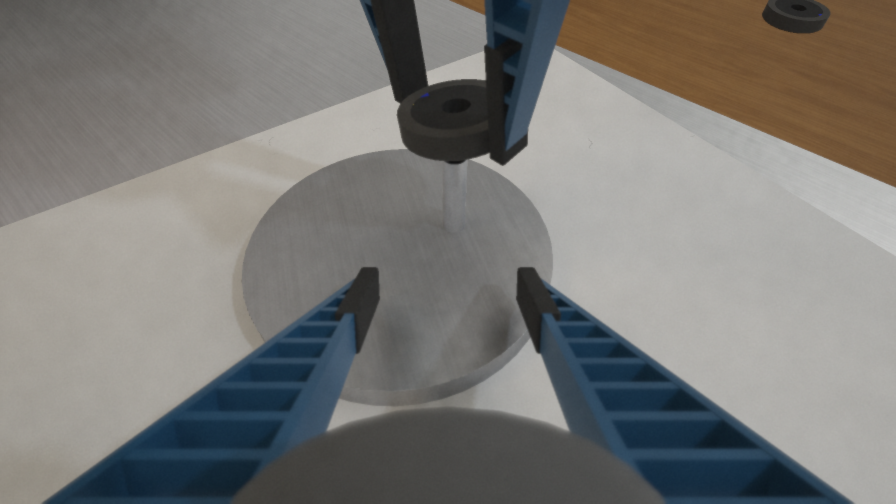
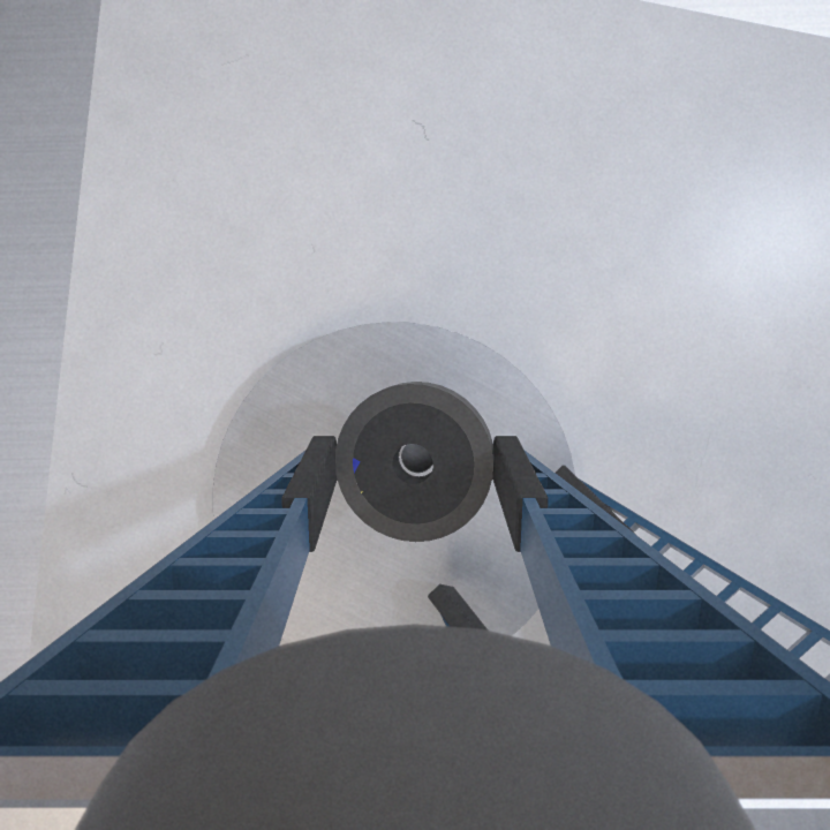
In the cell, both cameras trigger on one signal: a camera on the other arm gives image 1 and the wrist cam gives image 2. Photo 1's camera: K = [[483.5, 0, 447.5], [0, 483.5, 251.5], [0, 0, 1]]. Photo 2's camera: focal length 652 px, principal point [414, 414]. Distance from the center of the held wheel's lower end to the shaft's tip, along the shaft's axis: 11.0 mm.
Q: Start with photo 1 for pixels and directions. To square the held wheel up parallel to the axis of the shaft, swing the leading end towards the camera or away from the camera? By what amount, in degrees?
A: away, 7°

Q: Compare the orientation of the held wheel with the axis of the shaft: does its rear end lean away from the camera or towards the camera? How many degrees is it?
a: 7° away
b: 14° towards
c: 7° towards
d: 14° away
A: a

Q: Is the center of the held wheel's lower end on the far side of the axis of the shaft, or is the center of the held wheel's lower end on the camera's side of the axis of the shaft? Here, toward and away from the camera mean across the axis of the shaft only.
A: far side

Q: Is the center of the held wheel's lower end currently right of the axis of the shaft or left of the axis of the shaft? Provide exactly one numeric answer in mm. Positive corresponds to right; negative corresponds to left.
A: 1

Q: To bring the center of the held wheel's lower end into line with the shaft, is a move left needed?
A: yes

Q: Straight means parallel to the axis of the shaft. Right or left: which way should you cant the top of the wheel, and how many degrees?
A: Right, 7 degrees

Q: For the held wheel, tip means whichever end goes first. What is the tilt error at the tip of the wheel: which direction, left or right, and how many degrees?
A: Right, 7°
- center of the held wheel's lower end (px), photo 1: [458, 130]
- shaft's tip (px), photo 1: [454, 156]
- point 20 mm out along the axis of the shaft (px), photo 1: [455, 111]
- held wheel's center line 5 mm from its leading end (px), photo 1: [457, 117]
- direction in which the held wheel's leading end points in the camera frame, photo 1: [0.11, 0.72, 0.69]
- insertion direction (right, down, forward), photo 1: [0.00, 0.64, 0.77]
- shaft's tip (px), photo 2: [418, 456]
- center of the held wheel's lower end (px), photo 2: [418, 457]
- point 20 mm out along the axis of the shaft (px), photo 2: [418, 470]
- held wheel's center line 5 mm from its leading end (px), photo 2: [415, 460]
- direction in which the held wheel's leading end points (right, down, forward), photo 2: [0.16, -0.12, 0.98]
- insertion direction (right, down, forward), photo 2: [-0.01, -0.13, 0.99]
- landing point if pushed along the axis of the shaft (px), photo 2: [417, 450]
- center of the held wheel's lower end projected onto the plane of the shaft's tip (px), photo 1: [457, 153]

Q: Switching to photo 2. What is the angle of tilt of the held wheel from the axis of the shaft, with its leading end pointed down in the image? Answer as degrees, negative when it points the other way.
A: 0
